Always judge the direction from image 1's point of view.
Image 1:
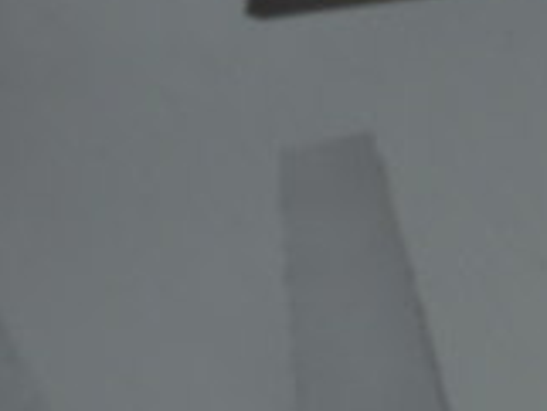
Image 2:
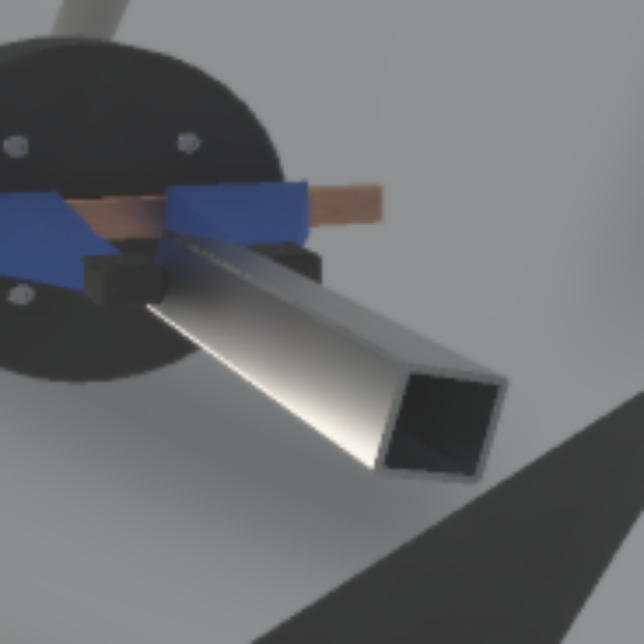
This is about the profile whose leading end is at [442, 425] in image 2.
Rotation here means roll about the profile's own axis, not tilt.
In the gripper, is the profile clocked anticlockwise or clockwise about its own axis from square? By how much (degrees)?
Anticlockwise, 16 degrees
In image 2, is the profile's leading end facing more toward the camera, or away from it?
Toward
